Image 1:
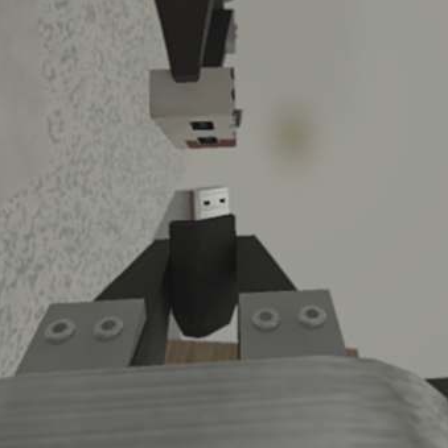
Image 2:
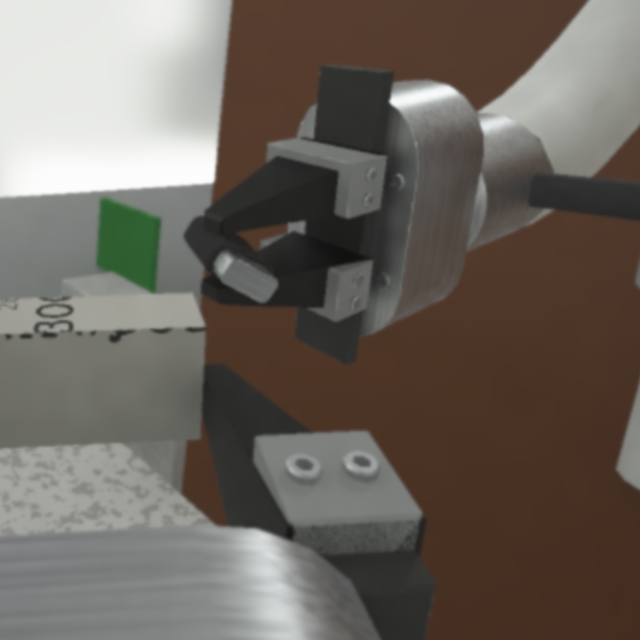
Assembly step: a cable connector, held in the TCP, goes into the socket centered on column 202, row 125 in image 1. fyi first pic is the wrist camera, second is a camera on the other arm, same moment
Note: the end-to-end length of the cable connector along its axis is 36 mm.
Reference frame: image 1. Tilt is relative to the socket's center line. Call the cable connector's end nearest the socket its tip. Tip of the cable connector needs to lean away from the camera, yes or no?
Yes
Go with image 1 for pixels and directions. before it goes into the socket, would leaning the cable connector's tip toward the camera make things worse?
yes
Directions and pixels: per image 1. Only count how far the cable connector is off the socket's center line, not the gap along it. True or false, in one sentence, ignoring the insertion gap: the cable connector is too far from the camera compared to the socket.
False, it is not too far from the camera.
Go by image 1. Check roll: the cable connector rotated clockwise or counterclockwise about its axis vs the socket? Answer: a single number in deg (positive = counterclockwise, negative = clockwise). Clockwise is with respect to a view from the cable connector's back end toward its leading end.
32
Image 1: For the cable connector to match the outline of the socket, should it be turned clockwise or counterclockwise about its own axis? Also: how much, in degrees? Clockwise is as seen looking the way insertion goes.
32° clockwise
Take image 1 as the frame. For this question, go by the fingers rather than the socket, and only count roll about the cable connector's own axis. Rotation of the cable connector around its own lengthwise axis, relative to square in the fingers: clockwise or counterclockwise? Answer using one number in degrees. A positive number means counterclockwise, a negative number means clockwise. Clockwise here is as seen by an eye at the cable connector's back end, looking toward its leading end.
32
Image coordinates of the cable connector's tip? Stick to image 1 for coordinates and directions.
(202, 188)
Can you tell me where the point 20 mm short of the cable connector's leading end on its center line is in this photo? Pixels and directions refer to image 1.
(205, 265)
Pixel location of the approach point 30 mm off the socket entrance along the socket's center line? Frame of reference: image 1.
(204, 213)
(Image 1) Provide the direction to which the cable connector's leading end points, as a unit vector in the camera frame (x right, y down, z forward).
[-0.05, -0.99, 0.11]
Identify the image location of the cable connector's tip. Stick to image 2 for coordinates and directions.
(250, 281)
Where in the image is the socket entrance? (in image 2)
(121, 339)
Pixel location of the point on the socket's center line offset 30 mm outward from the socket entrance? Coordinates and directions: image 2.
(113, 283)
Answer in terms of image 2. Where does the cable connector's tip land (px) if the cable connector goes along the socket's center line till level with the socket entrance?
(277, 326)
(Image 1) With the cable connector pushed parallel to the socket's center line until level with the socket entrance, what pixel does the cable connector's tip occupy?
(200, 100)
